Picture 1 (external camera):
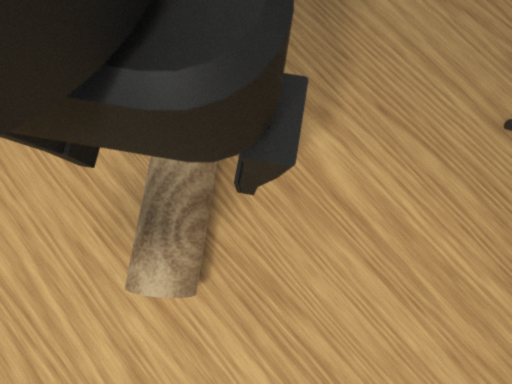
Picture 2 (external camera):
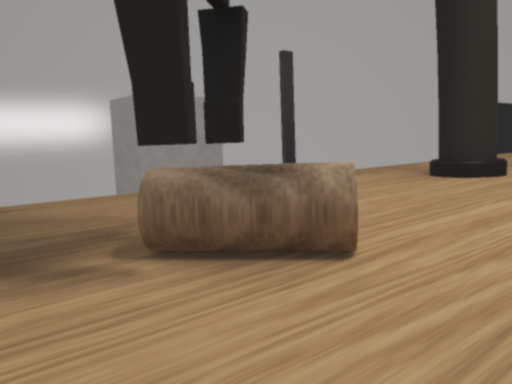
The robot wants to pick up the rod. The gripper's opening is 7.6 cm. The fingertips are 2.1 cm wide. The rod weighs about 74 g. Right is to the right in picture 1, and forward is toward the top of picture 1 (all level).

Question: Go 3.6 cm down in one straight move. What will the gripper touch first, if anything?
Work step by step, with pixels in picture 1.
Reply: Path of the gripper's tip: [169, 161] to [185, 177]
Height above the table: 5.1 cm to 1.6 cm
Nothing is in the way.
Answer: Nothing
